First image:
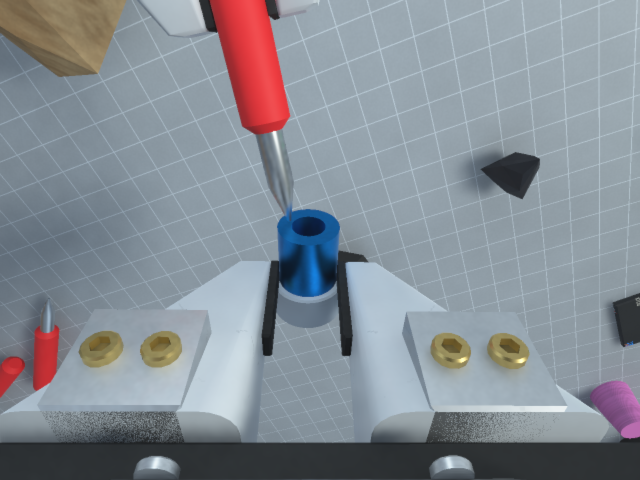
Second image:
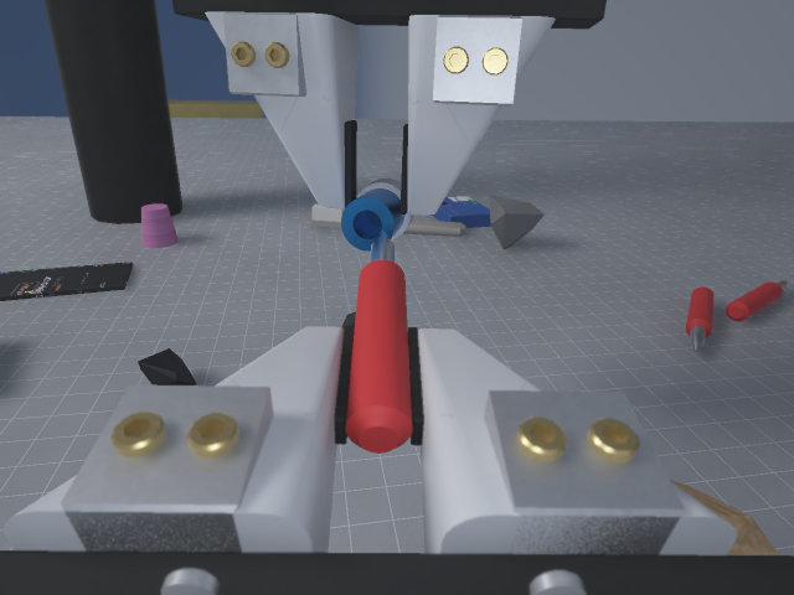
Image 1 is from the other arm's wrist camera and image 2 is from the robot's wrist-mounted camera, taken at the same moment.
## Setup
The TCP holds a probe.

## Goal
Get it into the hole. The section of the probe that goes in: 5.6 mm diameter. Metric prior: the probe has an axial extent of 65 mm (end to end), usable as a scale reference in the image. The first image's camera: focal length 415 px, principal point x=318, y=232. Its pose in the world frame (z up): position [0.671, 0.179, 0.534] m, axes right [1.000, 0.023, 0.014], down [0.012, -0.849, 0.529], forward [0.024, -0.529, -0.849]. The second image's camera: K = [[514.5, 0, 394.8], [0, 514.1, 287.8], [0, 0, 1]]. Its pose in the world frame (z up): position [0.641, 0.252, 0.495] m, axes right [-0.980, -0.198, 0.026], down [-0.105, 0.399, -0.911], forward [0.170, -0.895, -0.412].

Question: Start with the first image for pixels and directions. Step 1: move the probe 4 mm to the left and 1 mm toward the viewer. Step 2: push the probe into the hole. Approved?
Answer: No. That move goes the wrong way. Tilt the probe's rear end 12° to the right and 14° toward the viewer, pivoting on its leading end. Shift the probe 4 mm to the right and 1 mm toward the viewer. Then guide it straight in.
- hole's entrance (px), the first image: x=308, y=226
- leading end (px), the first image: x=289, y=220
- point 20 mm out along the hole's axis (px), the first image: x=309, y=140
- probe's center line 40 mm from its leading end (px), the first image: x=242, y=21
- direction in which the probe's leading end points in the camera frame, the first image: [0.19, 0.91, 0.37]
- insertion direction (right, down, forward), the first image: [-0.02, 0.81, 0.59]
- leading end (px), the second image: x=383, y=231
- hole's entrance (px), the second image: x=367, y=224
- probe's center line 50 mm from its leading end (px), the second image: x=380, y=370
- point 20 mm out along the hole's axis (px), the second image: x=344, y=245
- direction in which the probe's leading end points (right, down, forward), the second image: [-0.01, -0.56, 0.83]
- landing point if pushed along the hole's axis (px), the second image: x=383, y=231
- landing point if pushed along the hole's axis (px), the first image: x=289, y=222
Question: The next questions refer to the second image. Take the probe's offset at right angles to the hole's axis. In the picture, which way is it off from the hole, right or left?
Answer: right
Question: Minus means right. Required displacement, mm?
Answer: 4 mm
